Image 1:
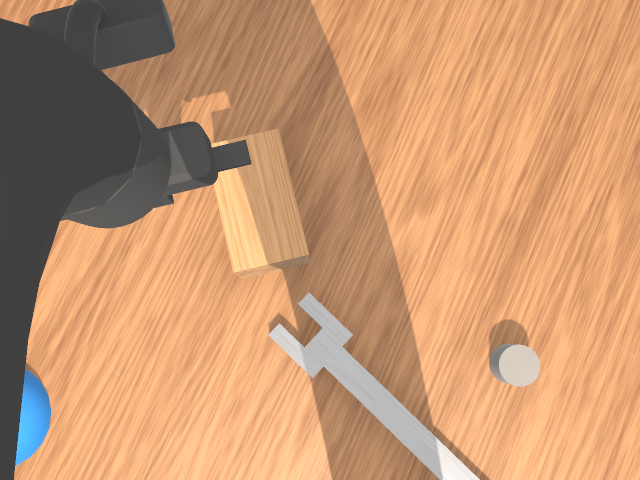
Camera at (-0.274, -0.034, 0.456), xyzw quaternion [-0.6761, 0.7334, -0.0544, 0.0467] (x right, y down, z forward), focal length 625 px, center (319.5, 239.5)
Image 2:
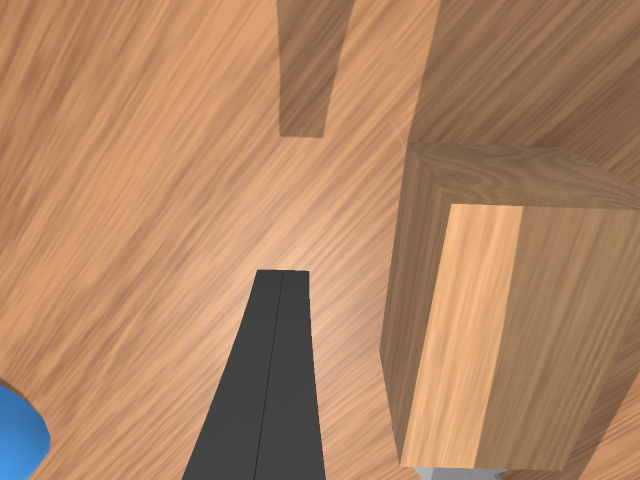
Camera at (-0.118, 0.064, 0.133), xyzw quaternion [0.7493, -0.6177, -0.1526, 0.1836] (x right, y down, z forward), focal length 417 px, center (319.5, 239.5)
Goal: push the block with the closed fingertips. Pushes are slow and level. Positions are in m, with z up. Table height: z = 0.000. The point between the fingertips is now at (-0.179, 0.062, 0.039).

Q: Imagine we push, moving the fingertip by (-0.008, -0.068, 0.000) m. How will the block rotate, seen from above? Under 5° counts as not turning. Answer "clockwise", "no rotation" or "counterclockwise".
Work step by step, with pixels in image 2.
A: The push goes from (283, 278) to (511, 337).
In image 2, it goes mostly right.
The center of mass is at (483, 303). Projected to the push's height, it's at (499, 332).
The push's line passes through the center of mass.
Pushing right, through the center of mass, slides it with almost no turn.
Answer: no rotation

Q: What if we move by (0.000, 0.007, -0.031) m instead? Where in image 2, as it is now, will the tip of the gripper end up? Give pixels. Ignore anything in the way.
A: (271, 223)

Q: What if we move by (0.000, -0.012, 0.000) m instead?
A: (327, 285)

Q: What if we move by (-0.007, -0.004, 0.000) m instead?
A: (295, 302)

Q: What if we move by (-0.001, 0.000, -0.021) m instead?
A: (288, 244)

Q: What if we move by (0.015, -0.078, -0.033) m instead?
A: (527, 224)

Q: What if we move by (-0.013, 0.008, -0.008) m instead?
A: (251, 294)

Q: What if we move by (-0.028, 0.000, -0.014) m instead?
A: (274, 327)
